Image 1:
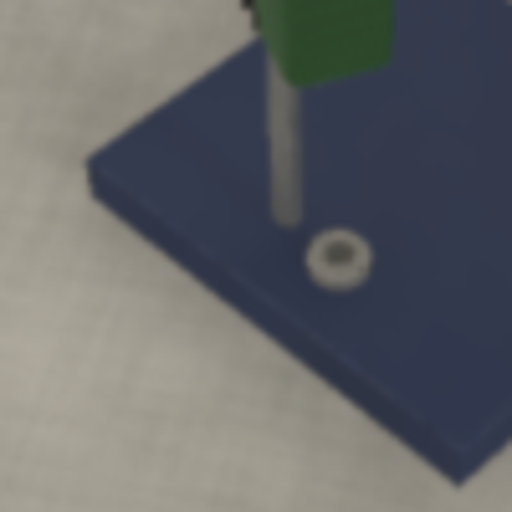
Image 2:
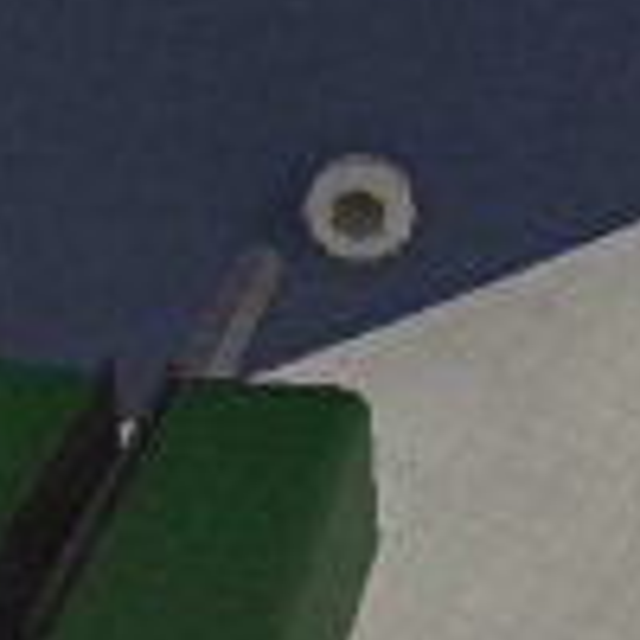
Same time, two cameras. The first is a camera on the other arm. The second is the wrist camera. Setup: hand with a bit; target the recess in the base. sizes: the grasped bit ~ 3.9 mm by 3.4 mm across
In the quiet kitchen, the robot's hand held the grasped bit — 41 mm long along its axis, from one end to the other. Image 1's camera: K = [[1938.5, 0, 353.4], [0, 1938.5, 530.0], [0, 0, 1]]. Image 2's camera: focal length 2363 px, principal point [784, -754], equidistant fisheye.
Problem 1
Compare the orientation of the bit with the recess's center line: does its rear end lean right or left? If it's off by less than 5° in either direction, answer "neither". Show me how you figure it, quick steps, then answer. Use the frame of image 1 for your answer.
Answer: Tip at [287, 218]
20 mm back along its center line: [284, 103]
If it were straight, that would be at [283, 109]
The difference has a component of 0.7 px right
At about 8.17 px/mm, that's 0.7 / 8.17 = 0.1 mm
Its rear end leans asin(0.1 / 20) = 0° that way
Answer: neither
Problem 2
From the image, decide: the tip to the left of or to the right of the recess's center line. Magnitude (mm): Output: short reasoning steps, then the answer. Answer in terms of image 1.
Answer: Tip at [287, 218], recess at [338, 253]
Gap along the axis ≈ 0.2 mm
Pushed straight in, it lands at [287, 219]
Its miss has a component of 50.6 px left
Scale that way ≈ 7.67 px/mm
Offset = 50.6 / 7.67 = 6.6 mm
Answer: Left, 6.6 mm
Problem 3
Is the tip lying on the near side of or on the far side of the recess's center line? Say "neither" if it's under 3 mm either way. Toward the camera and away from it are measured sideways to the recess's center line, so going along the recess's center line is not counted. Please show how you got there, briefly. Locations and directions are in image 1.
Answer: Image 1: tip at [287, 218], recess at [338, 253]
Image 2: tip at [260, 262], recess at [357, 214]
Let g be the gap along the axis, d the offset away from image 1's camera, and s the offset to the right in image 1
s ≈ -6.6 mm
In image 1 it looks 4.5 mm out along the axis: 0.64 g + 0.76 d + 0.02 s = 4.5
In image 2 it looks -6.1 mm across the axis (right is positive): -1.0 d + 0.03 s = -6.1
Solving: g = 0.2 mm, d = 5.9 mm
Answer: Far side
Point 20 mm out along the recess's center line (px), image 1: [338, 145]
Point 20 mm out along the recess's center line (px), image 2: [323, 333]
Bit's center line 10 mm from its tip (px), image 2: [232, 317]
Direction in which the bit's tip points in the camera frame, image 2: [0.00, 0.00, 1.00]
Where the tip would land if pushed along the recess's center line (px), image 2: [261, 261]
